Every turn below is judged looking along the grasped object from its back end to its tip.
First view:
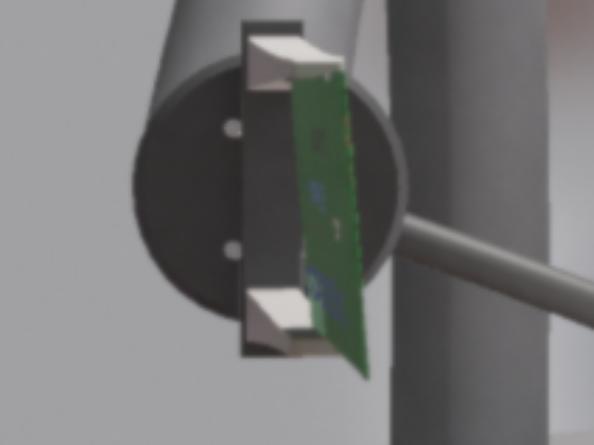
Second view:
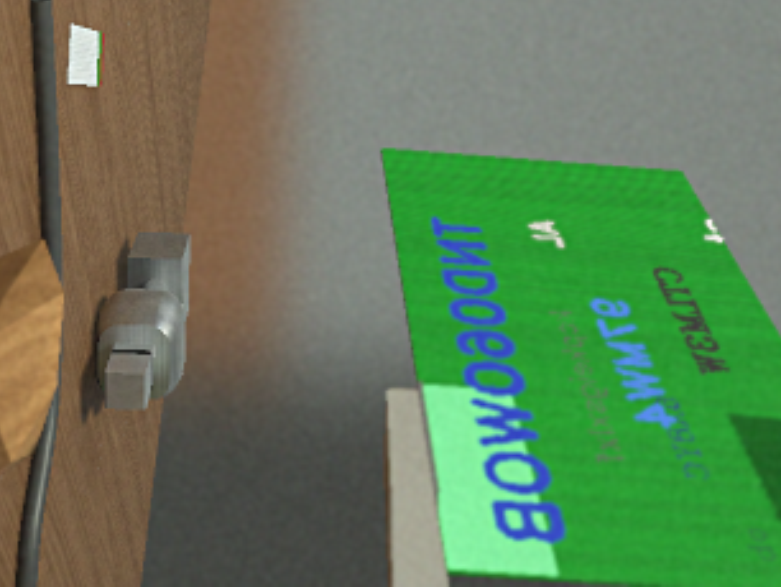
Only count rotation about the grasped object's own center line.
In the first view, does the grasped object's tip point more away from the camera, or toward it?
toward
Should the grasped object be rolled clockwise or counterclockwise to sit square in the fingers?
counterclockwise
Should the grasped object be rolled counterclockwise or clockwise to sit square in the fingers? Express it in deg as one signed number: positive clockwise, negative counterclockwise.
-5
